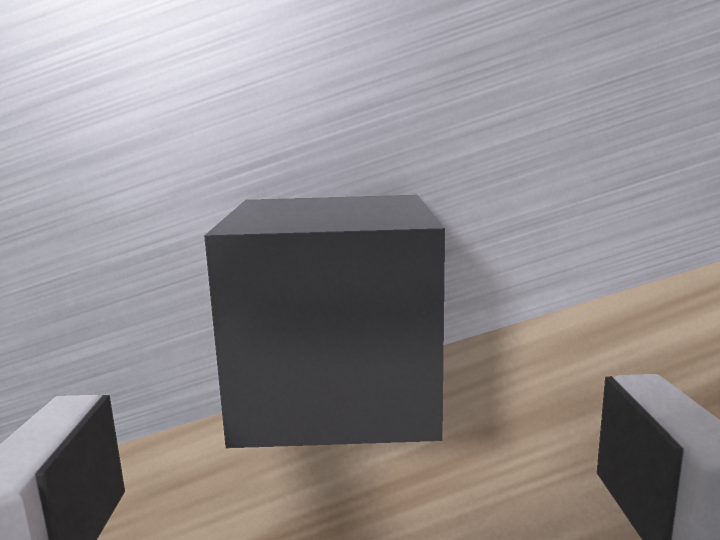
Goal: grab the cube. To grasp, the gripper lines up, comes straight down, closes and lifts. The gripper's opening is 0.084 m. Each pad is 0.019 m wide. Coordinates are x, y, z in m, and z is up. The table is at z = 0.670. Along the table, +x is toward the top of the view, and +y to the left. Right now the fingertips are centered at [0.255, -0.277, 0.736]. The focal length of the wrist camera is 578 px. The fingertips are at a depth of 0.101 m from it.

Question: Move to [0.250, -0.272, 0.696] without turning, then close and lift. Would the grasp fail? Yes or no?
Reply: No

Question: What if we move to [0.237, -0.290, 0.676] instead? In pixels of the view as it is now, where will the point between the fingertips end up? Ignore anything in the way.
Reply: [402, 377]

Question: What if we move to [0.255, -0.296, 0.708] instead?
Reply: [441, 366]
